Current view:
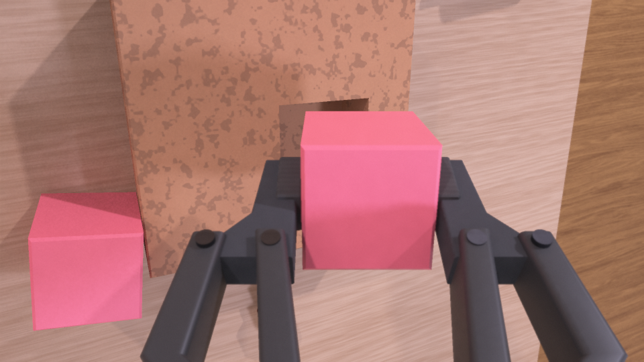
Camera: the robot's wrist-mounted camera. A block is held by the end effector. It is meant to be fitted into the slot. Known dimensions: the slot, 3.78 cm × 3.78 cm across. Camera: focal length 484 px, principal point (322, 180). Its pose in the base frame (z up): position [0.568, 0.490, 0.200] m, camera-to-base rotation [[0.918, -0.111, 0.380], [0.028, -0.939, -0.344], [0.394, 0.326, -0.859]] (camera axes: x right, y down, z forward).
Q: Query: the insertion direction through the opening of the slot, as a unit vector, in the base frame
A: [0.00, 0.00, -1.00]
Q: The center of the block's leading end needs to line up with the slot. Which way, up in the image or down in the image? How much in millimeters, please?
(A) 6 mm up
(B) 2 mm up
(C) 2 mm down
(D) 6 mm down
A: D
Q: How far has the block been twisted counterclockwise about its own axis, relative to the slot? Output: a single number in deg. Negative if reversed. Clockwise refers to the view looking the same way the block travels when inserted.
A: 0
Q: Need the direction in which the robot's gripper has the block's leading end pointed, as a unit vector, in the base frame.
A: [0.39, -0.01, -0.92]
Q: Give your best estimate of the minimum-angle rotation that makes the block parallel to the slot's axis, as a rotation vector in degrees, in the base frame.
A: [0, 23, 0]
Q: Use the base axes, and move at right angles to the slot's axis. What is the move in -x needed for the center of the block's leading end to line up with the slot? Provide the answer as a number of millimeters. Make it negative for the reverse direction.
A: -4
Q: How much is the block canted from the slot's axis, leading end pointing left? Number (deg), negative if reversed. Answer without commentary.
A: -23
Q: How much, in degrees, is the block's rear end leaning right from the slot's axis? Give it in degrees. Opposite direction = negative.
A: -23
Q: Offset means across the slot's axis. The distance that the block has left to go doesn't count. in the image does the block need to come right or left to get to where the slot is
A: right
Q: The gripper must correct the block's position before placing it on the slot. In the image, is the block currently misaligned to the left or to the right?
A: To the left
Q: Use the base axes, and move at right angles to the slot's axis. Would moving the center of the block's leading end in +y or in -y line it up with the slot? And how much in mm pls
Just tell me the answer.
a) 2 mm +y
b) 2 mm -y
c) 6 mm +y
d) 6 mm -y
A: d
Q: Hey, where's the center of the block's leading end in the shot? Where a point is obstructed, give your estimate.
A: (357, 161)
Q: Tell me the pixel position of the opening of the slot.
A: (325, 148)
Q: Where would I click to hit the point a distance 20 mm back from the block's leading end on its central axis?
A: (362, 182)
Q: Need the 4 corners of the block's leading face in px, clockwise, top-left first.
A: (308, 113), (409, 113), (403, 206), (309, 206)
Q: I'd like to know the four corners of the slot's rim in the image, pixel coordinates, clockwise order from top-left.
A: (278, 105), (368, 97), (365, 185), (281, 199)
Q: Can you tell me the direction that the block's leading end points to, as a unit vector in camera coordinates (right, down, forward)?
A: [0.00, -0.34, 0.94]
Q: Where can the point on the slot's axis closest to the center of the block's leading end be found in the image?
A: (367, 176)
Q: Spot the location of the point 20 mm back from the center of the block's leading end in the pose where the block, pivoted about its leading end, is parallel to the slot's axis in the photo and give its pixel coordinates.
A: (388, 181)
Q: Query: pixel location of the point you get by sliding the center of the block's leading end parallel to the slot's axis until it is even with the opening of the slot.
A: (316, 135)
